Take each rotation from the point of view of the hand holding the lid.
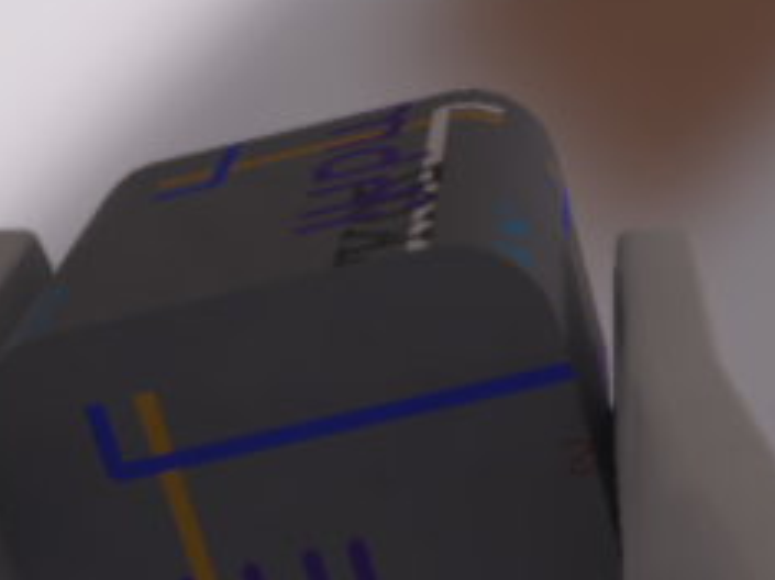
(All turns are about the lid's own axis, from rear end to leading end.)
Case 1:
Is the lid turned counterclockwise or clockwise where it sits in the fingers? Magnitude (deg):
Counterclockwise, 14 degrees
